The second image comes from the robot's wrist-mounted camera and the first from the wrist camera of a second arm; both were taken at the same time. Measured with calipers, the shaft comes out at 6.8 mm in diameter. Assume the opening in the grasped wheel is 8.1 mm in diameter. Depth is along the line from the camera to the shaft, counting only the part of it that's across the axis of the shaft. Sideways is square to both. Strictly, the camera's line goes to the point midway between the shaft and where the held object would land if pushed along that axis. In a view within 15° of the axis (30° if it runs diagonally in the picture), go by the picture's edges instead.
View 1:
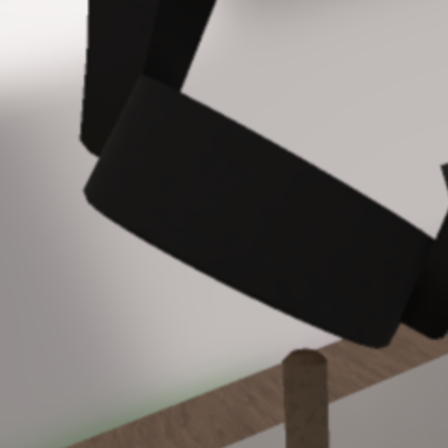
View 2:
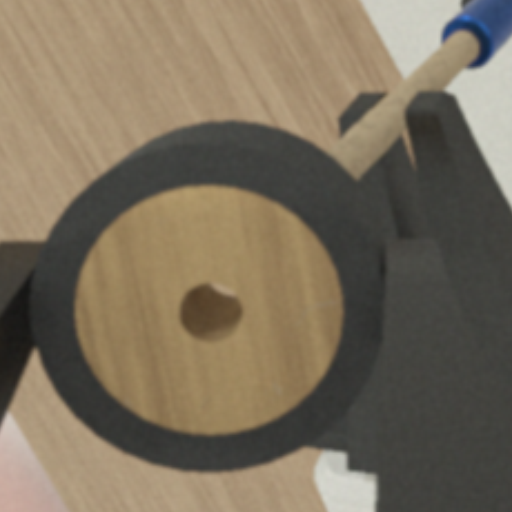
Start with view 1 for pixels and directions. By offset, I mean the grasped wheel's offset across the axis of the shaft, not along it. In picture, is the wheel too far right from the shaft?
No
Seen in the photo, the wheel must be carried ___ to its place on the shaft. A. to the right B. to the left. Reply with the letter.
A
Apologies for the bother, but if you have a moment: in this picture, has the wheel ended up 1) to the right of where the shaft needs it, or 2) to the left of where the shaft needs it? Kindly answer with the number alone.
2
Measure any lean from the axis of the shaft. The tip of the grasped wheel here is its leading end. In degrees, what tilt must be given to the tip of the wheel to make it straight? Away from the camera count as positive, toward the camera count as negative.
+6°
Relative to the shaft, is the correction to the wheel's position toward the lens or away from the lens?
Away from the lens
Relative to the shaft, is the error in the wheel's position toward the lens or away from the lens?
Toward the lens
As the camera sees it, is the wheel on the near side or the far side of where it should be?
the near side
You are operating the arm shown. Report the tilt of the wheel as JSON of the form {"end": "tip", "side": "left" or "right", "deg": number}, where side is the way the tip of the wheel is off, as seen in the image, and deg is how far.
{"end": "tip", "side": "left", "deg": 29}
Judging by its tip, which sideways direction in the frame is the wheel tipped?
Left
